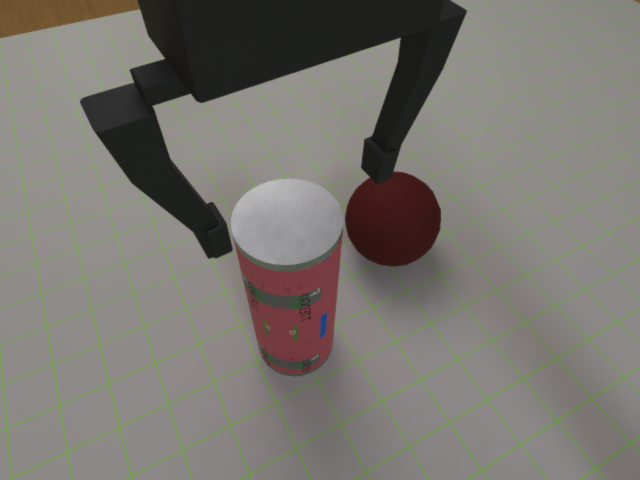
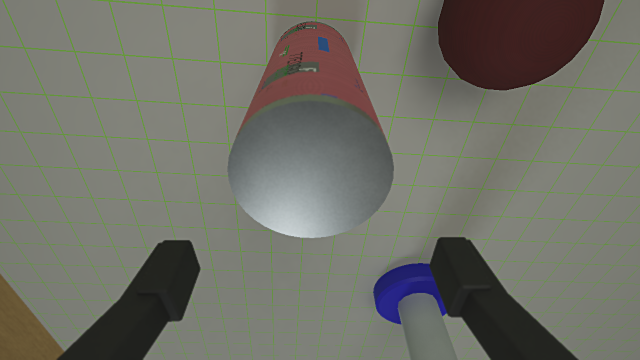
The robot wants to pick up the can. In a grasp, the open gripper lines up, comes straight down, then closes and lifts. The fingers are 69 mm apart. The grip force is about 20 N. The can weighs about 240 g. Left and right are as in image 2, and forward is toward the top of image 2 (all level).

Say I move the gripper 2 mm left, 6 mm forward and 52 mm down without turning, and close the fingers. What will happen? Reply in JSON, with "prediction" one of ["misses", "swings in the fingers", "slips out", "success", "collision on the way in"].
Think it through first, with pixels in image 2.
Open fingertips: (228, 147) and (392, 146)
Their height above the table: 102 mm
Way in: clear.
The fingers overlap it by 32 mm from their tips.
Width at the pads: 52 mm
Once gripped, the pads press on it about 5° from head-on.
Weight: about 240 g
Center of mass: (311, 101), 7 mm horizontally from the middle of where it's gripped
The pads can hold that.
Answer: {"prediction": "success"}

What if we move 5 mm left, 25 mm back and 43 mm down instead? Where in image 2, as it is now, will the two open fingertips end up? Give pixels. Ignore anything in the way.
(228, 218) and (380, 216)

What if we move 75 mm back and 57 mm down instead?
(256, 265) and (374, 264)
